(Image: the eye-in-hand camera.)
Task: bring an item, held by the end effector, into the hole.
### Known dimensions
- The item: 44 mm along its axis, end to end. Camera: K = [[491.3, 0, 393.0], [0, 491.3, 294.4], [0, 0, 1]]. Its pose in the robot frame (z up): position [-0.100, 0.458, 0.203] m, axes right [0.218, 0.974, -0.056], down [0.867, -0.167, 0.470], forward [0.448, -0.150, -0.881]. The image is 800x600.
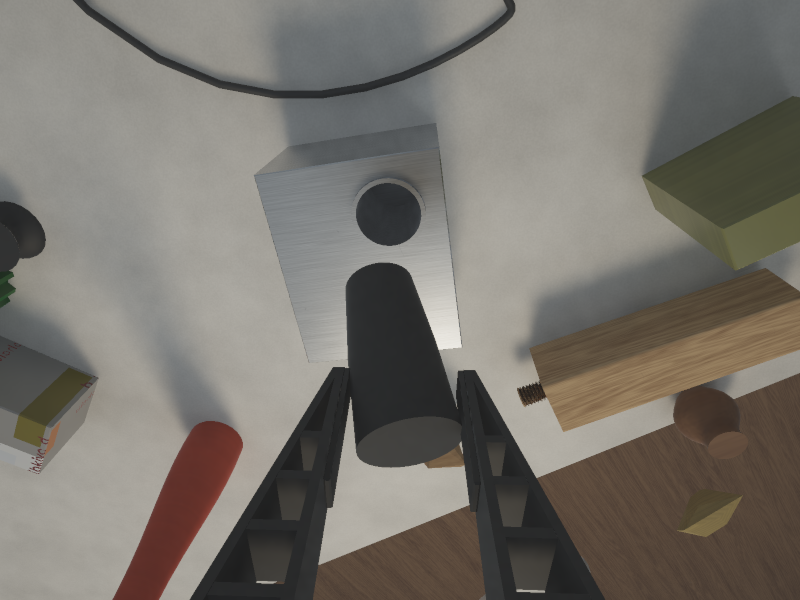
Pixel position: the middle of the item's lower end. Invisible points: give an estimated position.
[379, 286]
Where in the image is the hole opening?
[388, 215]
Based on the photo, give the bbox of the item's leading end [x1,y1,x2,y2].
[345, 262, 412, 308]
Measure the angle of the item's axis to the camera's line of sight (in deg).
47.9°
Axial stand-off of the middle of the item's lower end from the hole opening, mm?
41.8 mm
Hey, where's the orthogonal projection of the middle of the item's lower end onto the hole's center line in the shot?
[377, 268]
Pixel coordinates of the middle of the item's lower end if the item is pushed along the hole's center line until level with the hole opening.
[389, 230]
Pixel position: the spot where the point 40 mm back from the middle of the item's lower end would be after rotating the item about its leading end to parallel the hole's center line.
[362, 383]
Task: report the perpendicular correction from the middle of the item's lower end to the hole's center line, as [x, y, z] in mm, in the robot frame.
[-5.0, 0.8, 0.0]
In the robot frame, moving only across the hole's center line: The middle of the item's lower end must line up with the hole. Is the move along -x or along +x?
-x
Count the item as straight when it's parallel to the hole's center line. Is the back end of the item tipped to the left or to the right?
right
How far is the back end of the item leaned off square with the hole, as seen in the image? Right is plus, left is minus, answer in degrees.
15.9°
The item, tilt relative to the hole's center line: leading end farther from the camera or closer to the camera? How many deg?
Closer, 18.2°
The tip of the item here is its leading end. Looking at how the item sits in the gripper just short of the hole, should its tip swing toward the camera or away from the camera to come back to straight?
Its tip should swing 18.2° away from the camera.
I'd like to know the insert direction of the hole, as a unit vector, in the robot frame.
[0.00, 0.00, -1.00]
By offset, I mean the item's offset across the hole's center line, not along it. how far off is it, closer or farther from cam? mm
farther, 5.0 mm
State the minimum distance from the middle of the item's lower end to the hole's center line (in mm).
5.1 mm
